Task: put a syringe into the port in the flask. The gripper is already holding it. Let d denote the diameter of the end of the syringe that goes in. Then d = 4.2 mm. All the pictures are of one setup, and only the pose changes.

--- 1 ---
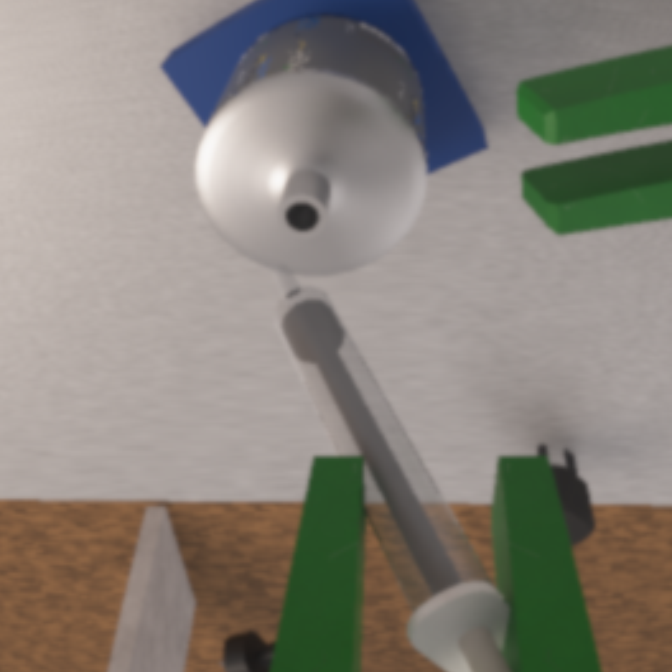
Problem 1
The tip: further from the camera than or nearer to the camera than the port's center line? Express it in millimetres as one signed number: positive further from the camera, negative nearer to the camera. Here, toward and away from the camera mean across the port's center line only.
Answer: -4.4
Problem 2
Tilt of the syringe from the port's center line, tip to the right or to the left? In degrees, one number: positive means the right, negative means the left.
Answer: -21
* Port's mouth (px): (302, 216)
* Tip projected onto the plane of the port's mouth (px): (296, 199)
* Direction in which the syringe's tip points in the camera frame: [-0.37, -0.70, 0.62]
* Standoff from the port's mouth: 30.2 mm

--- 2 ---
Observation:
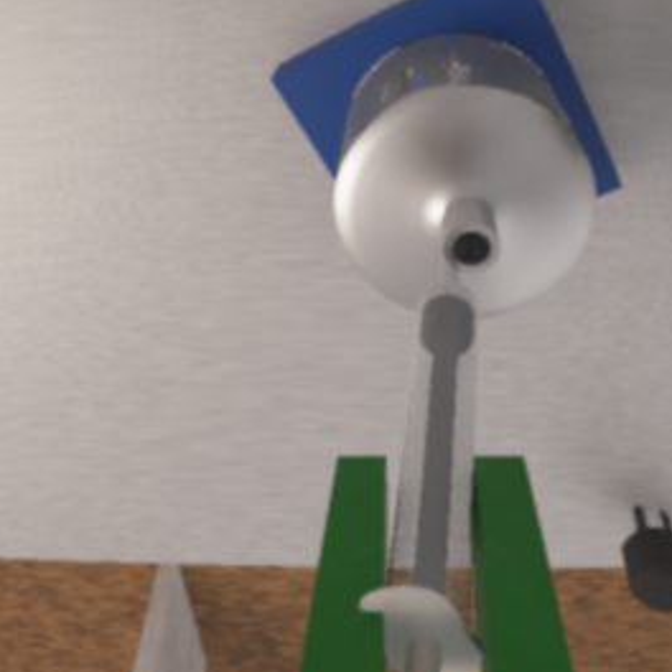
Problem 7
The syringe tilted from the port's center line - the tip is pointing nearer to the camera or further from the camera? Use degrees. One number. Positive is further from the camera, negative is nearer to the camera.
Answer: -2
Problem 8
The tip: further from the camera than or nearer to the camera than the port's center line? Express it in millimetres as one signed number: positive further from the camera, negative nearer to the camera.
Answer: 2.6
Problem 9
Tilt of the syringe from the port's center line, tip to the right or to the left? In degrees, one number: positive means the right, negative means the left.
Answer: 5
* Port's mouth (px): (471, 248)
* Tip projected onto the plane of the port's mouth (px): (450, 262)
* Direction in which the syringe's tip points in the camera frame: [0.08, -0.73, 0.68]
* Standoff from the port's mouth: 1.1 mm

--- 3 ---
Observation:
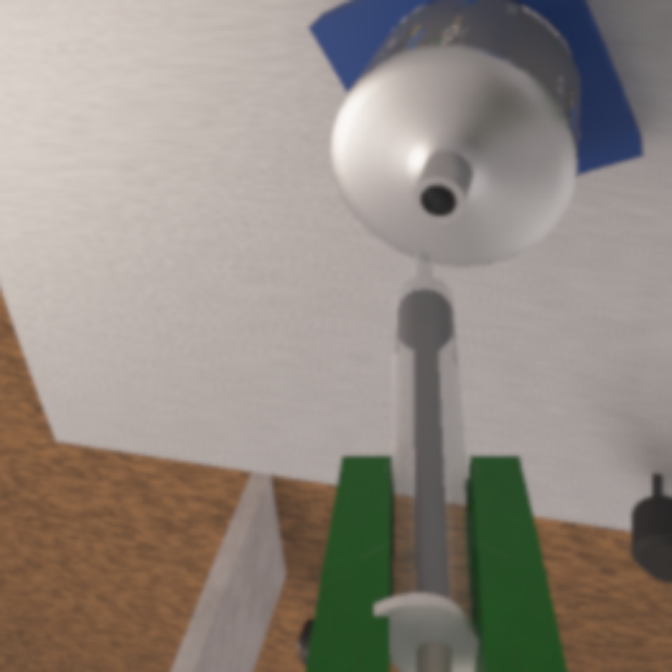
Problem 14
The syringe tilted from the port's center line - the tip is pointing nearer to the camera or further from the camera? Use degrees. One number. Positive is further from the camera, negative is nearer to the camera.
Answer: 3
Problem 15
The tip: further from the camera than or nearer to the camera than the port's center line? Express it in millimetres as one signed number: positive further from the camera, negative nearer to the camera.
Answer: 3.7
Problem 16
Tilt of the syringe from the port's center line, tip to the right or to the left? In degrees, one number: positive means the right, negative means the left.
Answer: -11
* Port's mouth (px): (438, 200)
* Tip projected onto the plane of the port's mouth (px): (437, 215)
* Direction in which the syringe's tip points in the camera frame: [0.00, -0.75, 0.66]
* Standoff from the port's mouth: 17.3 mm

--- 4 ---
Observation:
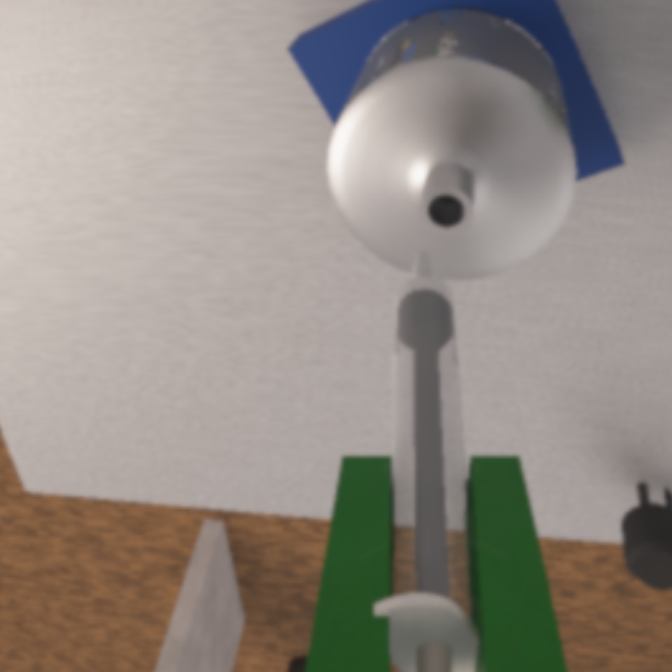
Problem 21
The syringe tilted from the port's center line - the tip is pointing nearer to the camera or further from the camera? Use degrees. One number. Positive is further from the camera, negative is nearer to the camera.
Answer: -2
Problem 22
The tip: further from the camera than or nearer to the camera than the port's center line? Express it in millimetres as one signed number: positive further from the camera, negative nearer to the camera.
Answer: 3.5
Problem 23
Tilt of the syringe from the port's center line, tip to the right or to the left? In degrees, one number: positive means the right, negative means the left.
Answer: -6
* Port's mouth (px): (446, 211)
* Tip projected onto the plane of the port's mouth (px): (428, 223)
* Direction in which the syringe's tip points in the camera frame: [0.00, -0.75, 0.66]
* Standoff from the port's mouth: 15.0 mm

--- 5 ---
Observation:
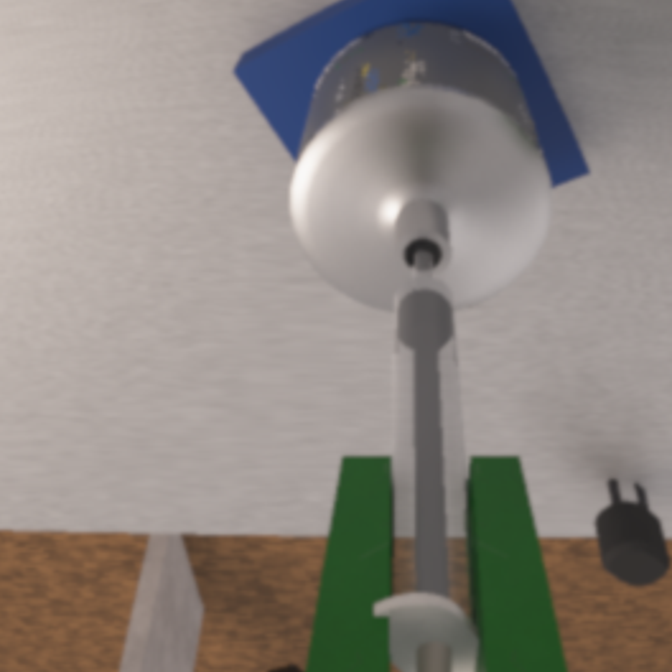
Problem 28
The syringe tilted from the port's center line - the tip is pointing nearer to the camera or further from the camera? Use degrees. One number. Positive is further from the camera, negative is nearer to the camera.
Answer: 0
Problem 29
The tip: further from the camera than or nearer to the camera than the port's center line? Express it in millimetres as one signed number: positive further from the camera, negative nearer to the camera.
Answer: 0.0
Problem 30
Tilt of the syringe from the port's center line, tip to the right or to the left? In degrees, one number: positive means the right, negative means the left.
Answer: 0
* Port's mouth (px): (422, 254)
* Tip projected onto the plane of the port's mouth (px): (422, 254)
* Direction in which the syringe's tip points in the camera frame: [0.00, -0.75, 0.66]
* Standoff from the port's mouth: 1.0 mm

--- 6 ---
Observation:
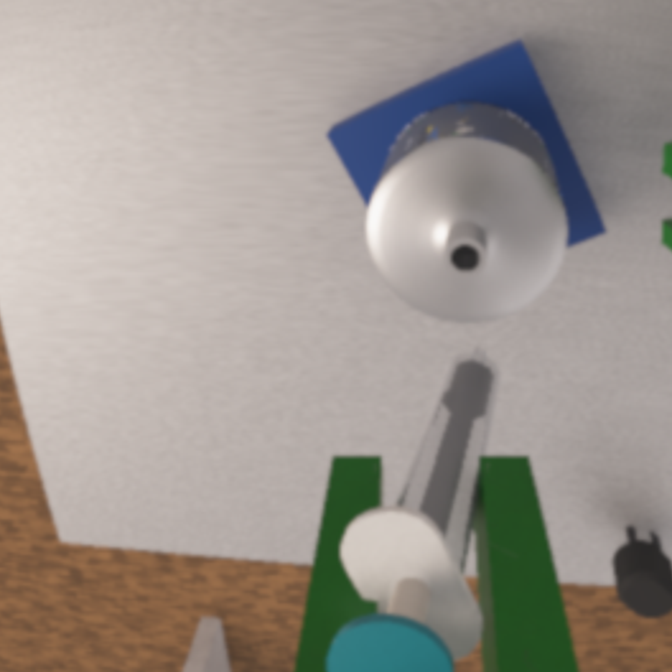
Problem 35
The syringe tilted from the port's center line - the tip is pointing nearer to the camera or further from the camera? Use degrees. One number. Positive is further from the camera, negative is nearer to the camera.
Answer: 10
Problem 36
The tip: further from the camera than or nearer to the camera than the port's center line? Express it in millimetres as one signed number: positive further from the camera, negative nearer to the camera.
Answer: 0.5
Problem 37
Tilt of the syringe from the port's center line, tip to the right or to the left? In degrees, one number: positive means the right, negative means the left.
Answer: 5
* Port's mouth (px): (465, 258)
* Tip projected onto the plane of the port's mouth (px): (480, 260)
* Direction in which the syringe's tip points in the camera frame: [0.17, -0.46, 0.87]
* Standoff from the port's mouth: 52.9 mm

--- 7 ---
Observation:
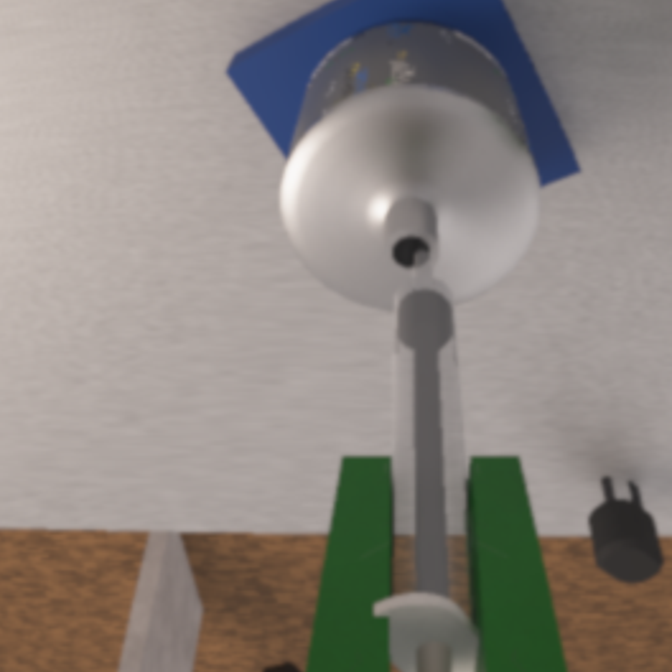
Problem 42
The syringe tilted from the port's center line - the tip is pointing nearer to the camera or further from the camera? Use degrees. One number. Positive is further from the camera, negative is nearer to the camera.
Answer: 0
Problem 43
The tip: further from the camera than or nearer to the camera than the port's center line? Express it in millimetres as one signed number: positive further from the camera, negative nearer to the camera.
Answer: -0.4
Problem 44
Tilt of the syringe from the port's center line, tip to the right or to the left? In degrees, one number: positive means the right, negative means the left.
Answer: 0
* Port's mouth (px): (411, 252)
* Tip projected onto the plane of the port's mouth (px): (422, 250)
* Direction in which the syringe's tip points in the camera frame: [0.00, -0.75, 0.66]
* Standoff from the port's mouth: 2.7 mm

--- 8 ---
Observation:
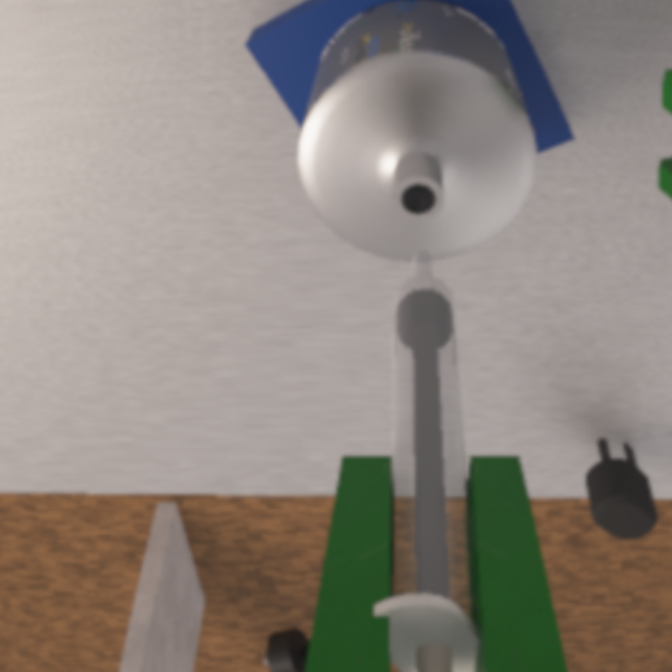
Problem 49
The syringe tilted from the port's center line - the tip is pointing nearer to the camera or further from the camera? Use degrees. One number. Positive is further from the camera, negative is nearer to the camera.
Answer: 0
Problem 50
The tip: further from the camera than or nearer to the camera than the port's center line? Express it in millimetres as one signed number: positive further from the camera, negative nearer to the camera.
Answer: -0.1
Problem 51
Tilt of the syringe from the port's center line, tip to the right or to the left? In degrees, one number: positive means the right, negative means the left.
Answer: 0
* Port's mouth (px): (418, 199)
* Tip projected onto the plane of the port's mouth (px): (420, 198)
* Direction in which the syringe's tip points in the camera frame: [0.00, -0.75, 0.66]
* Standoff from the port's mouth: 24.7 mm
